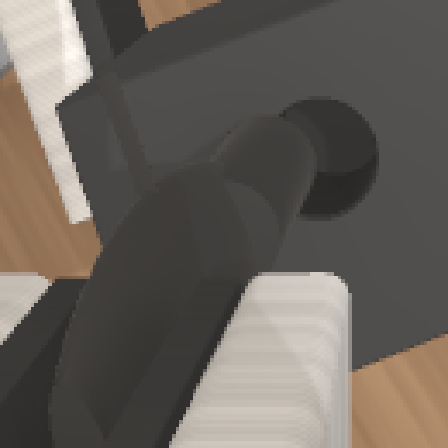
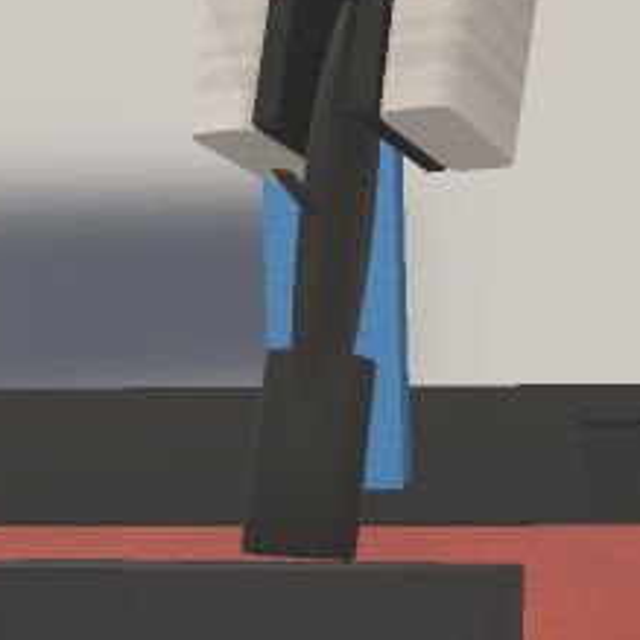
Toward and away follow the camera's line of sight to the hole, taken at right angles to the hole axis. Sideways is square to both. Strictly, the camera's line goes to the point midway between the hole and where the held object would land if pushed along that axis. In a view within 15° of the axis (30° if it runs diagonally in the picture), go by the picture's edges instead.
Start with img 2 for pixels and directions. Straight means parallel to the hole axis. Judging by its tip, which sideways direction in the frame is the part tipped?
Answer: Left
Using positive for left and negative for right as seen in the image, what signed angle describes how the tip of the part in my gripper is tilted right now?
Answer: 3°
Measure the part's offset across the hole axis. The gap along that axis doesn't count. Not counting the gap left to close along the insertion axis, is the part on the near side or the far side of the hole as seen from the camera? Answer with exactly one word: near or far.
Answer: near
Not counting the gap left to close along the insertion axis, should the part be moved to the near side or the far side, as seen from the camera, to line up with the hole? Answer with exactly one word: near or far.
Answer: far
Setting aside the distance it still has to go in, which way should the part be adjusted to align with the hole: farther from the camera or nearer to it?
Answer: Farther
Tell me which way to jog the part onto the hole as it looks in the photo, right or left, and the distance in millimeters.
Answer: Left, 3.0 millimeters
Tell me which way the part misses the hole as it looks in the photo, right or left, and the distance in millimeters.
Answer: Right, 3.0 millimeters
